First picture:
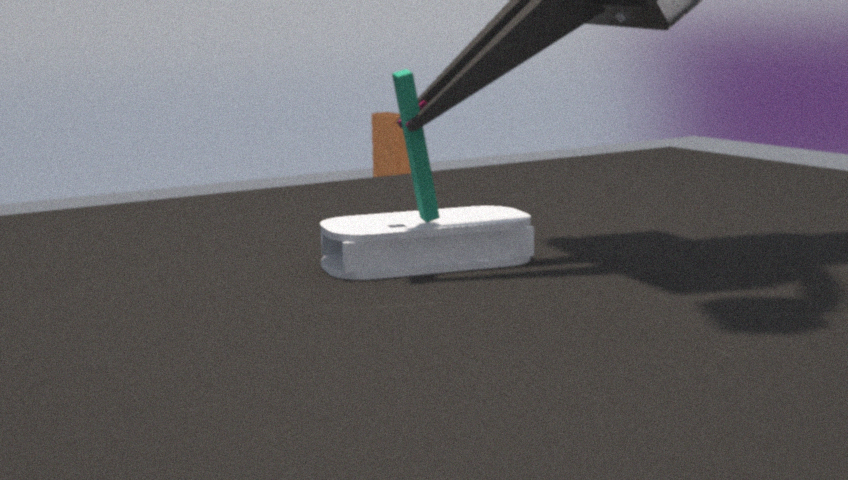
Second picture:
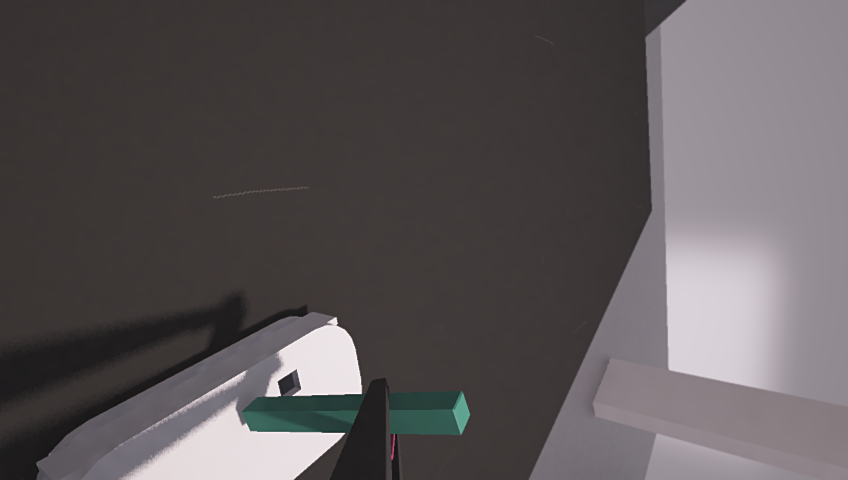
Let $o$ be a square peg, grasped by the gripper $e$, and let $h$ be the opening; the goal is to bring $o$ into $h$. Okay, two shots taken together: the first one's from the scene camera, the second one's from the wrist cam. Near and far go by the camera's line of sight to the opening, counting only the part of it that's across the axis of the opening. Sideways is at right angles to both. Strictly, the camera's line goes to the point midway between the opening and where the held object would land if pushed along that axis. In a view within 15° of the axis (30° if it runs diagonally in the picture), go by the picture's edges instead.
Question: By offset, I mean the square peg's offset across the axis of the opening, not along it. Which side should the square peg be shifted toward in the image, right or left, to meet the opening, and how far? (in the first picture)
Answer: Left, 16.0 mm
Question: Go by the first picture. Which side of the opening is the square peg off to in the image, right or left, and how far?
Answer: Right, 16.0 mm
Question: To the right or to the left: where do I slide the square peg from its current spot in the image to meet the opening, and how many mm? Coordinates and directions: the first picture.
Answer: To the left, 16.0 mm
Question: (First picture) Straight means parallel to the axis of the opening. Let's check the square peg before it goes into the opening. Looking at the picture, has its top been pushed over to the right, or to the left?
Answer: Left
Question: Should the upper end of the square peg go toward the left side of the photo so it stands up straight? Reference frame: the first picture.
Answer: No
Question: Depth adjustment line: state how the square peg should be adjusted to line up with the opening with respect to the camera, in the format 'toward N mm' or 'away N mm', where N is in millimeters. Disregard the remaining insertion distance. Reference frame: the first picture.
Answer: toward 4.8 mm
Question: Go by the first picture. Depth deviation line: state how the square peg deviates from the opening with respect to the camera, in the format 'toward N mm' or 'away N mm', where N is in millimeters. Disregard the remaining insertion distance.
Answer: away 4.8 mm
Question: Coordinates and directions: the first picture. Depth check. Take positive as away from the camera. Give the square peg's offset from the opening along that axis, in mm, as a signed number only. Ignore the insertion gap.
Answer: +4.8
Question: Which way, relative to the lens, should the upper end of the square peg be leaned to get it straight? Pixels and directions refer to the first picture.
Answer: Away from the lens
